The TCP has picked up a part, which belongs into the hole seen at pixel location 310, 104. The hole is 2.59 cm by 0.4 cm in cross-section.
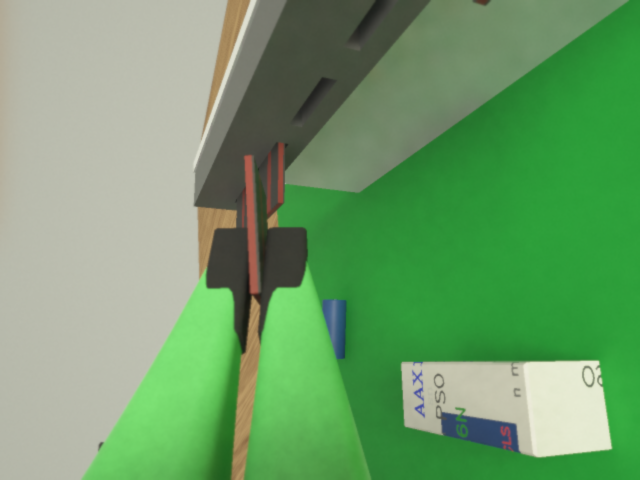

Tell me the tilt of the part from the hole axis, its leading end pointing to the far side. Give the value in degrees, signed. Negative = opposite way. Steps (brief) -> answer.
Leading end at (256, 177)
20 mm back along its center line: (260, 254)
If it were straight, that would be at (254, 256)
The difference has a component of 1.5 px to the near side
At about 0.89 px/mm, that's 1.5 / 0.89 = 1.7 mm
Its tail end leans asin(1.7 / 20) = 5° that way, so its leading end points to the far side
Answer: +5

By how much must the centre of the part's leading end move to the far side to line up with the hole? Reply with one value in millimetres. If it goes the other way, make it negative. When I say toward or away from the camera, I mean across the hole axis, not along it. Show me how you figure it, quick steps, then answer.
Leading end at (256, 177), hole at (310, 104)
Gap along the axis ≈ 21.1 mm
Pushed straight in, it lands at (257, 101)
Its miss has a component of 1.4 px to the near side
Scale that way ≈ 1.95 px/mm
Offset = 1.4 / 1.95 = 0.7 mm
Answer: +0.7

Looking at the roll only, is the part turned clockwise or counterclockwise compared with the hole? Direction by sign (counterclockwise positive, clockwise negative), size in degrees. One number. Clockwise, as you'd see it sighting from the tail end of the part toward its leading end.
+22
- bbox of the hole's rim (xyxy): [288, 76, 337, 126]
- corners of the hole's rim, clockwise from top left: (322, 76), (337, 80), (301, 126), (288, 124)
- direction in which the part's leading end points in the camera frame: [-0.09, -0.95, 0.31]
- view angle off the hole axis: 61°
